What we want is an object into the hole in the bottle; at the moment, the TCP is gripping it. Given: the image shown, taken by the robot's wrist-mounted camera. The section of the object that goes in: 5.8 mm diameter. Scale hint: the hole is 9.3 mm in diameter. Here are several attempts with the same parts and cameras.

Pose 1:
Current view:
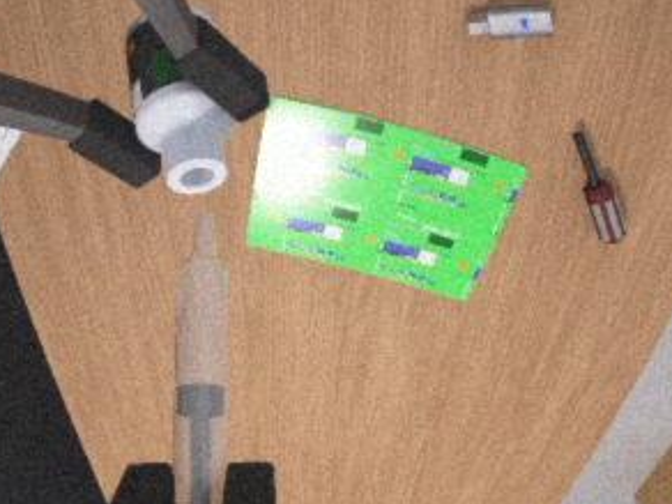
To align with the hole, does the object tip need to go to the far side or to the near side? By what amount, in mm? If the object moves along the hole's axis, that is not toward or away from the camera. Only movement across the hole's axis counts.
7 mm to the far side
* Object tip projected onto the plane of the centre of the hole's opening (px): [193, 162]
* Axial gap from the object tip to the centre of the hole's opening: 17 mm

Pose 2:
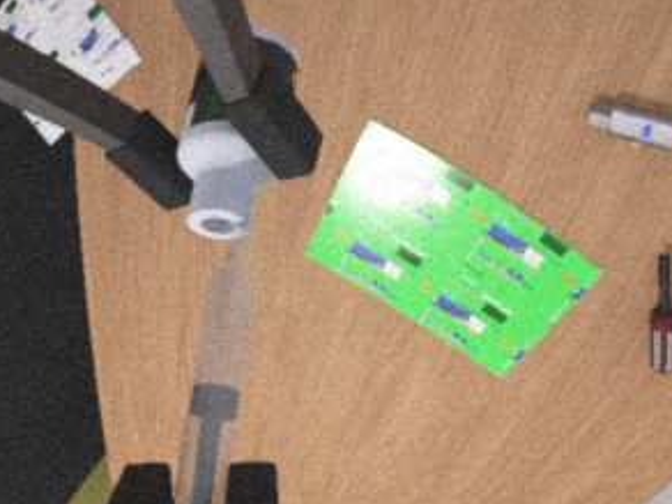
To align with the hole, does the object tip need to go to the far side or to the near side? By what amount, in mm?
3 mm to the far side
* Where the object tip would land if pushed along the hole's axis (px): [243, 224]
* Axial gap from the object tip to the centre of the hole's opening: 0 mm

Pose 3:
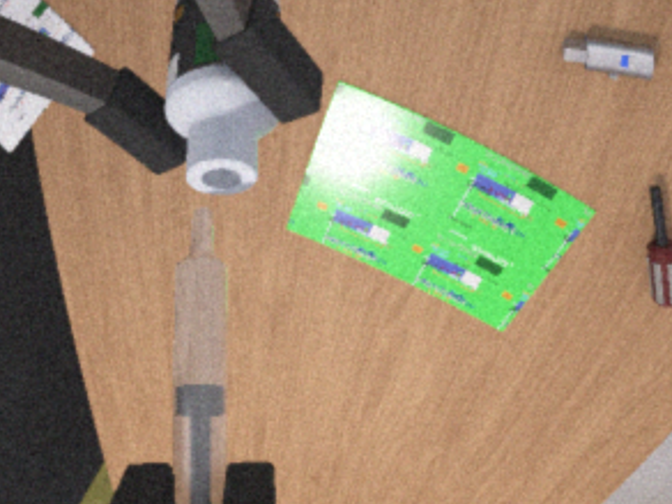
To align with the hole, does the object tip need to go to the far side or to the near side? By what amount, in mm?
8 mm to the near side
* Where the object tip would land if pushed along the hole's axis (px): [203, 195]
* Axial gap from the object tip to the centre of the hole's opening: 5 mm

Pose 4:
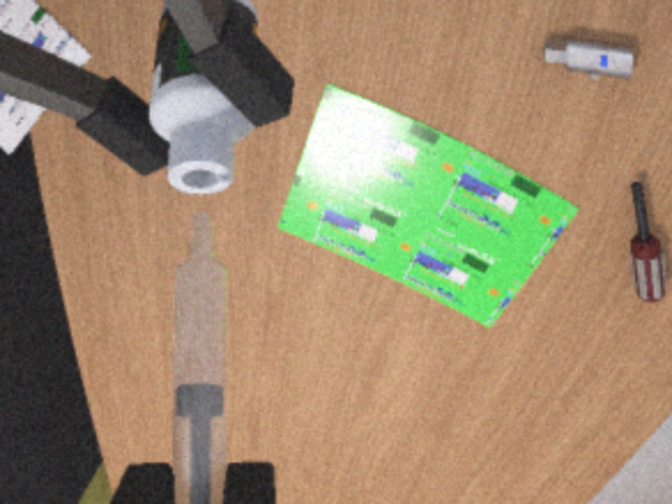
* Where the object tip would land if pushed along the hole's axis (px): [203, 179]
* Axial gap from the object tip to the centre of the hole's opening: 11 mm

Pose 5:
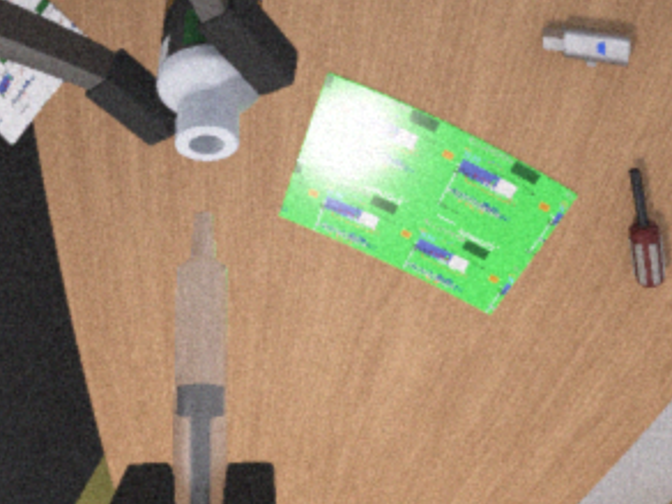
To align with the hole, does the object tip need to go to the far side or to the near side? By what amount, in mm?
0 mm
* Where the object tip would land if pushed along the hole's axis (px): [206, 145]
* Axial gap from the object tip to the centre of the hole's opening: 22 mm

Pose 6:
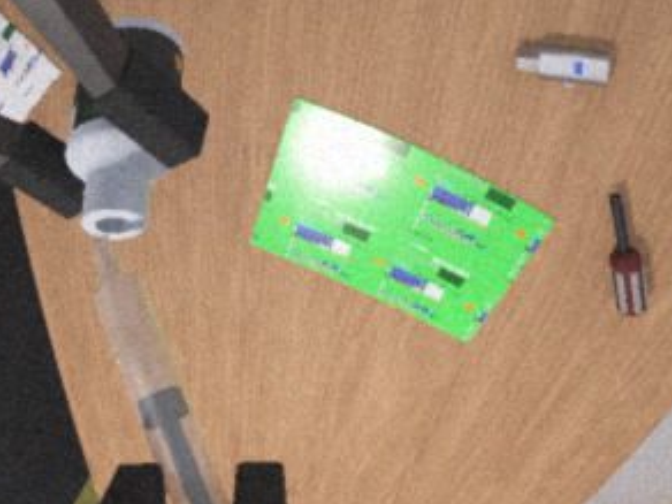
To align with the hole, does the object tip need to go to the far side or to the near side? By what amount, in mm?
2 mm to the near side
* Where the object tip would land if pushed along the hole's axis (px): [99, 228]
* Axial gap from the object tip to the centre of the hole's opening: 3 mm

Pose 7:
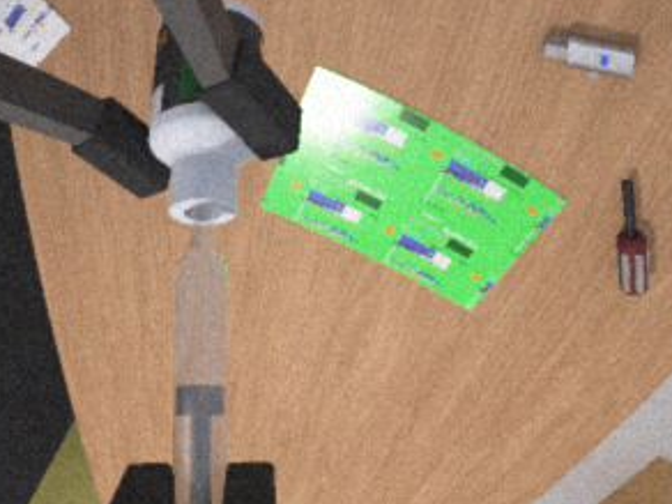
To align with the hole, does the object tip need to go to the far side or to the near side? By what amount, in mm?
5 mm to the far side
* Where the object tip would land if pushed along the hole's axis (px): [203, 205]
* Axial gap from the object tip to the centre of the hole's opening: 0 mm

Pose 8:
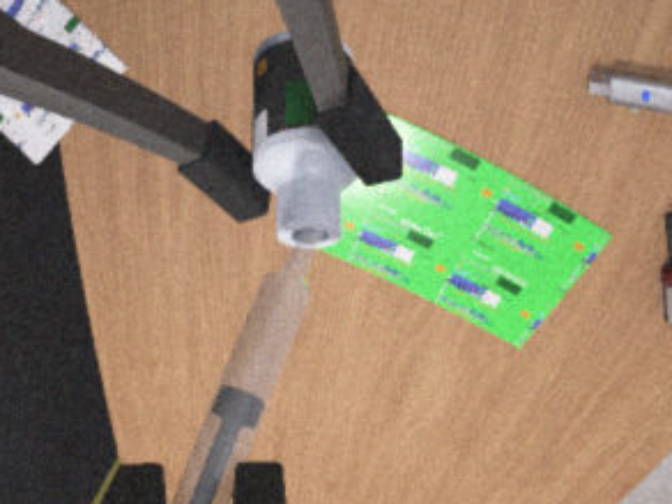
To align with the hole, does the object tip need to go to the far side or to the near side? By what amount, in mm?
2 mm to the far side
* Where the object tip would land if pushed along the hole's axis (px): [308, 233]
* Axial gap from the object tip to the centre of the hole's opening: 1 mm
